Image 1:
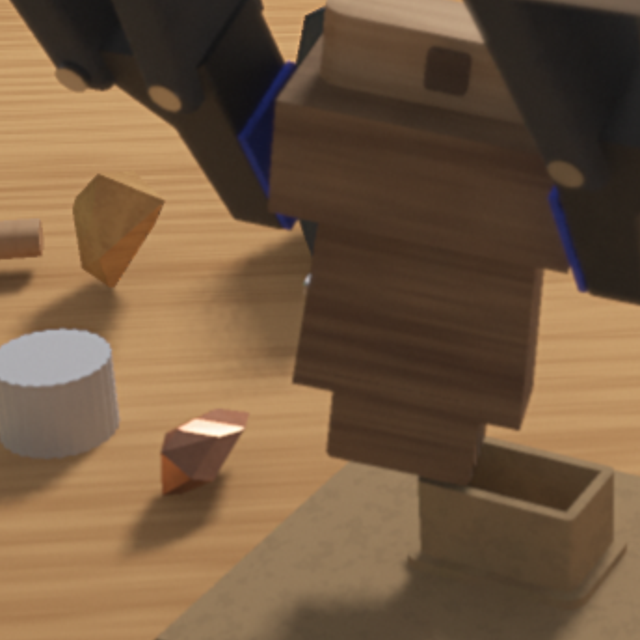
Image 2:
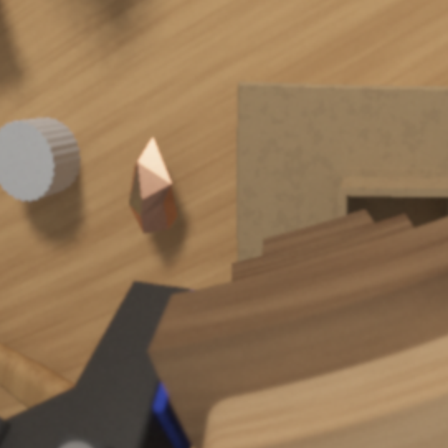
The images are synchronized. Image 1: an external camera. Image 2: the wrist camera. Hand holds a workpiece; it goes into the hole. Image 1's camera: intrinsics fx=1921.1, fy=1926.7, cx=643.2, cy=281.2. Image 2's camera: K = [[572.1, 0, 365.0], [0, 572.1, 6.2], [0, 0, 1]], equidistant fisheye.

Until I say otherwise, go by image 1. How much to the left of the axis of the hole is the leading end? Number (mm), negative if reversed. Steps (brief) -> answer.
Leading end at [406, 450], hole at [516, 474]
Gap along the axis ≈ 2.7 mm
Pushed straight in, it lands at [406, 466]
Its miss has a component of 109.3 px to the left
Scale that way ≈ 6.72 px/mm
Offset = 109.3 / 6.72 = 16.3 mm
Final answer: 16.3
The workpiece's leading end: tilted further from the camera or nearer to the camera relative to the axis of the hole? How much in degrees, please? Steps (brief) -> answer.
If it were straight, the workpiece would be seen about 59° from end-on
It's seen about 54° from end-on
Its rear end leans 59 - 54 = 5° nearer to the camera, so its leading end points further from the camera
Final answer: 5 degrees further
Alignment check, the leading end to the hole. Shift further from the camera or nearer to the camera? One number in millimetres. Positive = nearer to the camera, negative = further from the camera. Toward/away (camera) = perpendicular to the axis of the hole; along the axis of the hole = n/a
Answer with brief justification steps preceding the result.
Image 1: leading end at [406, 450], hole at [516, 474]
Image 2: leading end at [321, 248], hole at [399, 224]
Let g be the gap along the axis, d the offset away from image 1's camera, and s the offset to the right in image 1
s ≈ -16.3 mm
In image 1 it looks 3.9 mm out along the axis: 0.85 g + 0.53 d + 0.02 s = 3.9
In image 2 it looks 2.1 mm out along the axis: 0.27 g - 0.92 d - 0.28 s = 2.1
Solving: g = 2.8 mm, d = 3.5 mm
Final answer: 3.5
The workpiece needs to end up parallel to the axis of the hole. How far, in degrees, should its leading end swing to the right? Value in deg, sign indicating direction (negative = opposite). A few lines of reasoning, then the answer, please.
Leading end at [406, 450]
50 mm back along its center line: [444, 153]
If it were straight, that would be at [391, 138]
The difference has a component of 52.5 px to the right
At about 7.35 px/mm, that's 52.5 / 7.35 = 7.1 mm
Its rear end leans asin(7.1 / 50) = 8° that way, so its leading end points to the left
Final answer: 8
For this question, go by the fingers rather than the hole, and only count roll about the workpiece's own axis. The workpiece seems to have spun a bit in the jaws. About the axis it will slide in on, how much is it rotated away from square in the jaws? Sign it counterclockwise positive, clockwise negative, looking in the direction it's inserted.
17°
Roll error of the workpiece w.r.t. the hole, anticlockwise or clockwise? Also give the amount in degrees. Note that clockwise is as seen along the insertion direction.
17 degrees anticlockwise
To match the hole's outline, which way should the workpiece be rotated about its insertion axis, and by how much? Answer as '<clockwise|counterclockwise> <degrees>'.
clockwise 17
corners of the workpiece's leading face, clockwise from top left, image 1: [348, 416], [480, 443], [465, 485], [329, 457]
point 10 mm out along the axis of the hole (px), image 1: [515, 416]
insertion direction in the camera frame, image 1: [-0.02, 0.90, 0.44]
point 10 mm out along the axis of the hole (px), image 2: [402, 238]
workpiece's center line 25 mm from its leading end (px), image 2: [334, 293]
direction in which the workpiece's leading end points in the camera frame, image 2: [-0.16, 0.11, 0.98]
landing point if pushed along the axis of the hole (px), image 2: [322, 244]
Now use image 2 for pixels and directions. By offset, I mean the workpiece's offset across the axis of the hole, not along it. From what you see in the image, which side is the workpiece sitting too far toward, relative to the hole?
The left
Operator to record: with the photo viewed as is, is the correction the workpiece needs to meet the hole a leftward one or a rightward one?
Rightward
